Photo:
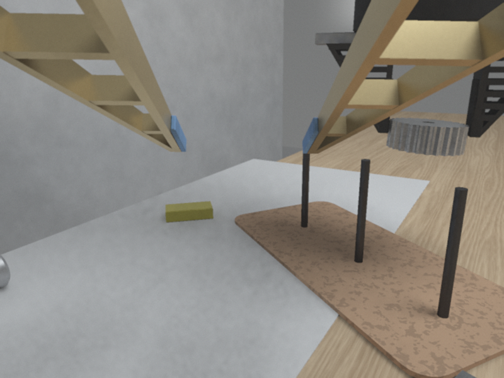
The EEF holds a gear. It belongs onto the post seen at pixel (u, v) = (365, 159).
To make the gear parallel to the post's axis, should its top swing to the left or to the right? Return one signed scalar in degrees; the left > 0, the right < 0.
+3
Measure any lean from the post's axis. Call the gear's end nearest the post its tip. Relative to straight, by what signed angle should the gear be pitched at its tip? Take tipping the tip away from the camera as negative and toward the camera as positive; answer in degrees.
-2°
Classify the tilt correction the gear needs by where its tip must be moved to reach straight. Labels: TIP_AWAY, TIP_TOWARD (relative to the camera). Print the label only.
TIP_AWAY
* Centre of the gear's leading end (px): (423, 148)
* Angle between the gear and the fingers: 3 degrees
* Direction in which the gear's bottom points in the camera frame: [-0.05, 0.96, 0.29]
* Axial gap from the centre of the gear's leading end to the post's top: 8.2 mm
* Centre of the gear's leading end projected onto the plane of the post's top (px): (422, 163)
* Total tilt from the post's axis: 3 degrees
